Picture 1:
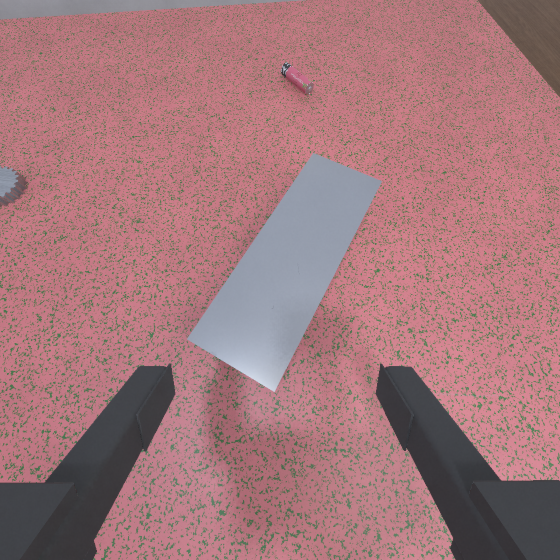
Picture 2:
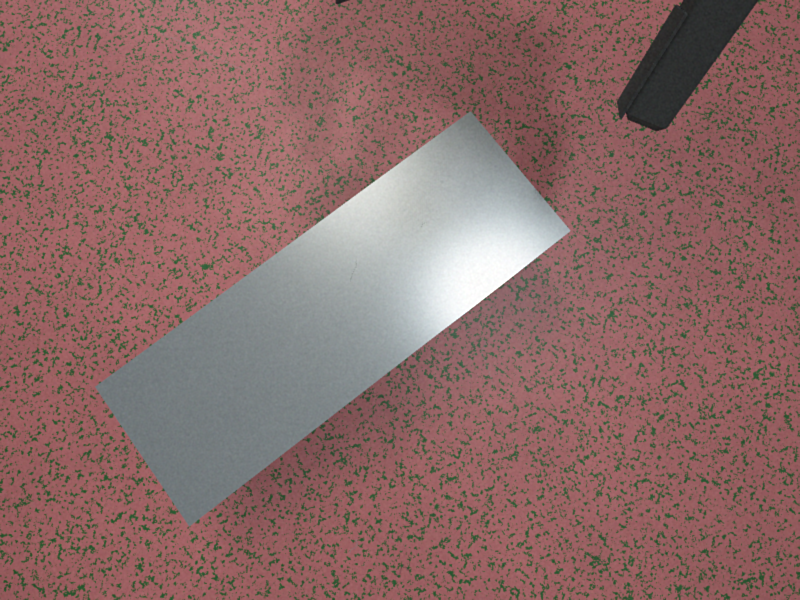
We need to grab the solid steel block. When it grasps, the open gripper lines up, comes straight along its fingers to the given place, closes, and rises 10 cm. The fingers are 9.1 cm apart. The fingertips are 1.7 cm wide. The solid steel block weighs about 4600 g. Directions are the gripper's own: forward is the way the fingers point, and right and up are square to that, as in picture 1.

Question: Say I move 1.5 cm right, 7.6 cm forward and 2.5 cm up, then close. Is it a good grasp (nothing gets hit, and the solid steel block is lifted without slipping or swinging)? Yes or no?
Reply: No

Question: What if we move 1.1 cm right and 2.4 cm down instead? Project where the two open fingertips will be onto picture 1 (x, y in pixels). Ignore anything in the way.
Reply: (203, 420) and (394, 420)

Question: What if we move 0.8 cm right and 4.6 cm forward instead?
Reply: (214, 327) and (362, 328)

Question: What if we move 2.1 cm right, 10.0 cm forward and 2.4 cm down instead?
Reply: (246, 321) and (353, 321)

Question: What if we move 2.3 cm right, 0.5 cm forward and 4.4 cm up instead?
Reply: (222, 282) and (442, 283)

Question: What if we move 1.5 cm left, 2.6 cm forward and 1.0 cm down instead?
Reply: (166, 362) and (330, 362)

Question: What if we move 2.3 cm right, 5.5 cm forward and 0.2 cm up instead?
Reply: (241, 318) and (380, 318)

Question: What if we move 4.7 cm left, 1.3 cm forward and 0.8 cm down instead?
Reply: (89, 375) and (272, 375)

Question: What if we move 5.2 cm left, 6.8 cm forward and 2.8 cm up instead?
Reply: (129, 273) and (267, 274)
